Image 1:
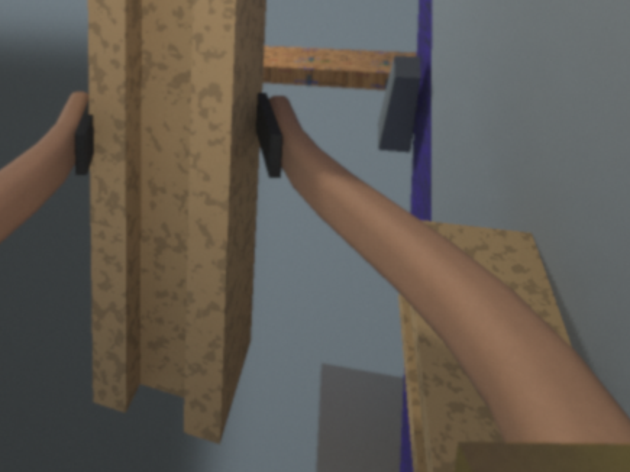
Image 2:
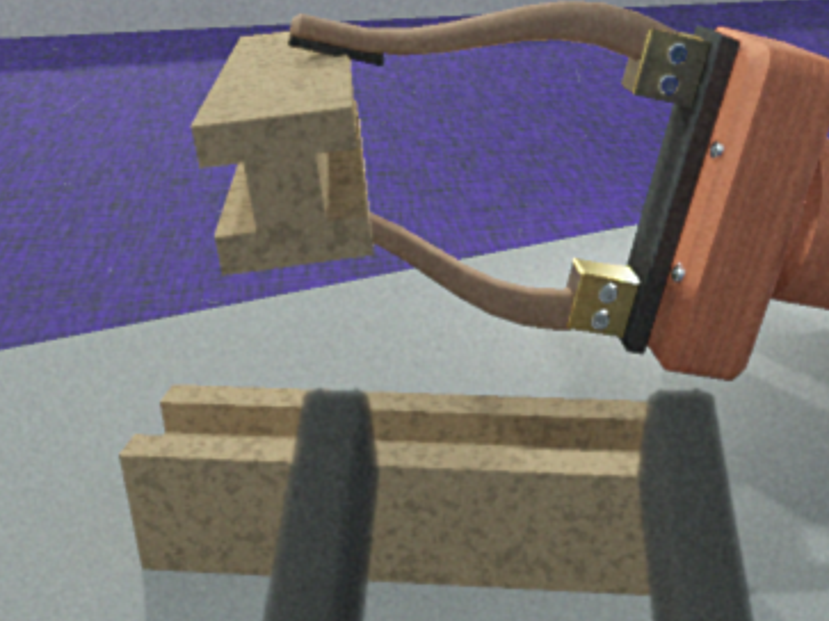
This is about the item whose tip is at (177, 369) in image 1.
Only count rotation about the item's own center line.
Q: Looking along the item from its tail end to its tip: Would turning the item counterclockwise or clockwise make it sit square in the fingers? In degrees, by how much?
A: 19 degrees counterclockwise
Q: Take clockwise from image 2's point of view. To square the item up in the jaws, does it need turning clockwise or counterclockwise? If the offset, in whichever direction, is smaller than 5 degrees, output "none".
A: Clockwise
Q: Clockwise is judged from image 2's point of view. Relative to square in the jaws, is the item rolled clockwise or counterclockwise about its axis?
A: Counterclockwise
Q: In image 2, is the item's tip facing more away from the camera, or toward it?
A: Toward
